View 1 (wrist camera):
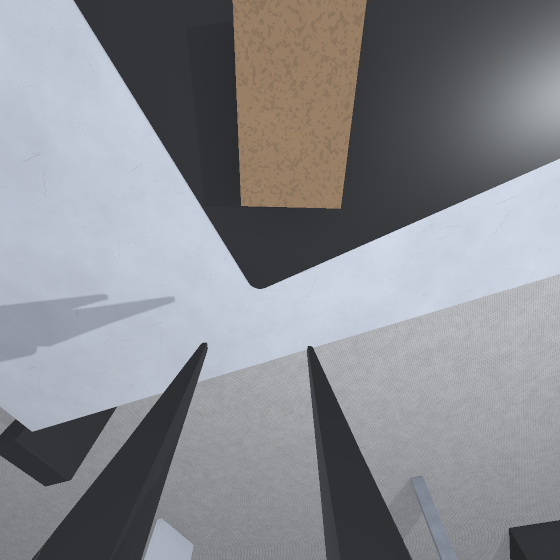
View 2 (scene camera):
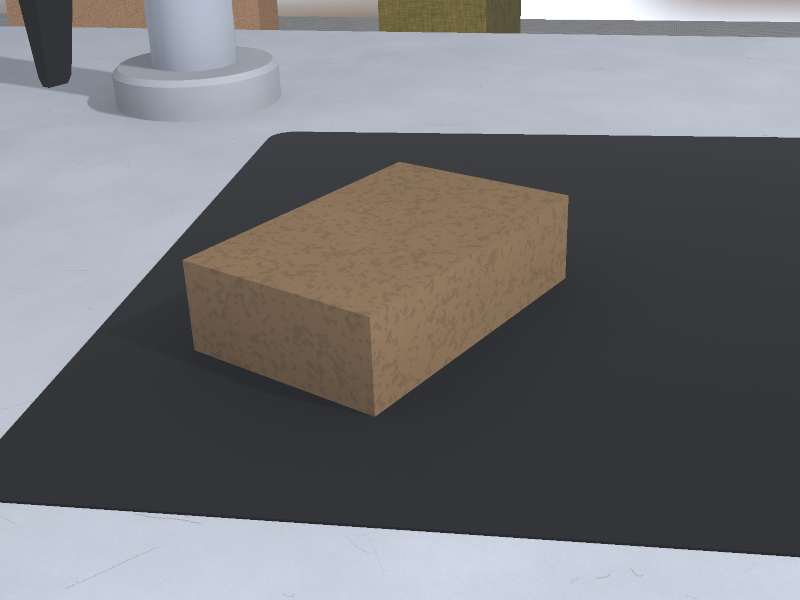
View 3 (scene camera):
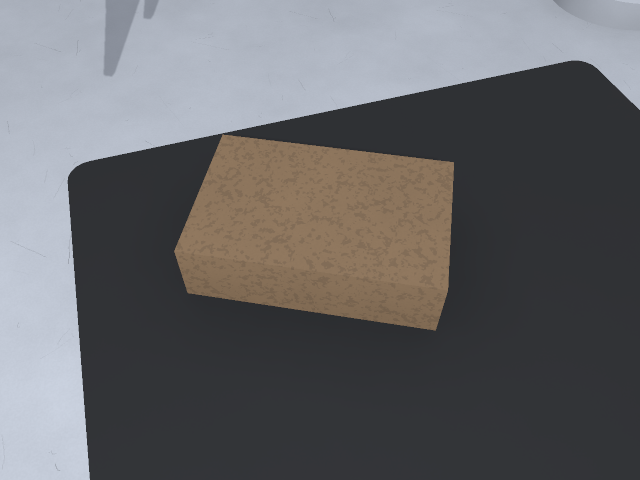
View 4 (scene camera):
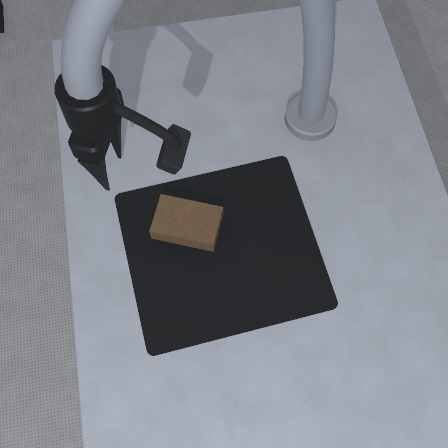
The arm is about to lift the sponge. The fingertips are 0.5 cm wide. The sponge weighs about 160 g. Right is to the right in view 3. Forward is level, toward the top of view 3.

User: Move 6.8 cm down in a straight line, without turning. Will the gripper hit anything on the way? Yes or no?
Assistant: No
